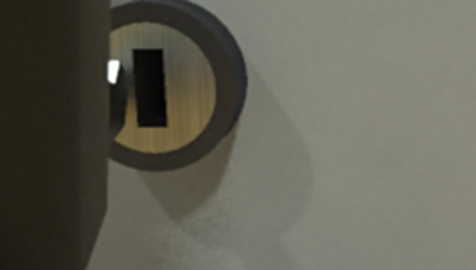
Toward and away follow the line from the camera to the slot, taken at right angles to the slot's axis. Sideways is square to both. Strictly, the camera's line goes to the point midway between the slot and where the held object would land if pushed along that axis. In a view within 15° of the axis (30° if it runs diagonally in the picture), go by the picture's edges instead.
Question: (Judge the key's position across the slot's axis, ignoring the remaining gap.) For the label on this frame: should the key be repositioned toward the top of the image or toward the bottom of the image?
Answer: Bottom
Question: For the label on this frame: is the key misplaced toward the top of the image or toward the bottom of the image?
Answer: Top
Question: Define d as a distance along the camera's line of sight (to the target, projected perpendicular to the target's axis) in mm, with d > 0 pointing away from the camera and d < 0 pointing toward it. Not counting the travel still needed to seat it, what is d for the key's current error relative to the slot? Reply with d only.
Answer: 2
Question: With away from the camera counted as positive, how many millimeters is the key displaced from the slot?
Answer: 2 mm
